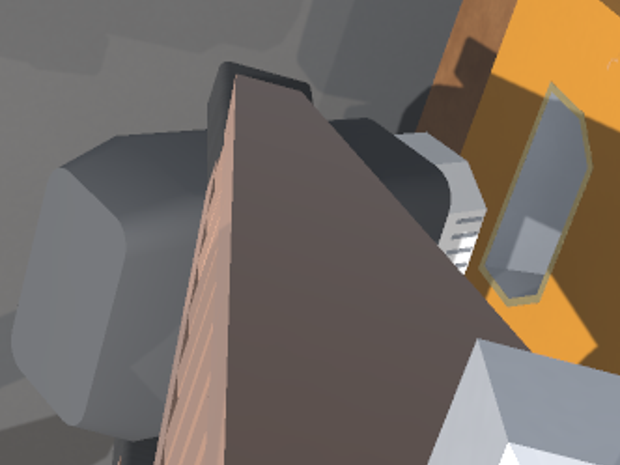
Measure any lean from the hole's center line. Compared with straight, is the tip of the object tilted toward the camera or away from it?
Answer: The tip is tilted 18° away from the camera.
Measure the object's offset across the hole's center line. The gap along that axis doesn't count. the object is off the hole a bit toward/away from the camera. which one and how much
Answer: away, 2.9 mm
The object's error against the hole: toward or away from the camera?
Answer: Away
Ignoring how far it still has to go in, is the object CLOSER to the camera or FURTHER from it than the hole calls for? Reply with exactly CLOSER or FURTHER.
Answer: FURTHER
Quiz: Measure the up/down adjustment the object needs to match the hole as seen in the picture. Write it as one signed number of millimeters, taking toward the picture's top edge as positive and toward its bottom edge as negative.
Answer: +5.4 mm
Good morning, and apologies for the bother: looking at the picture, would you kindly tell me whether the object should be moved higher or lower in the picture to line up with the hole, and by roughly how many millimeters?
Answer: Higher, by 5.4 mm
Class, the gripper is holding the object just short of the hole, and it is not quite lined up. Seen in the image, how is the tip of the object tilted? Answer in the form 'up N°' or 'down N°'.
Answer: up 11°
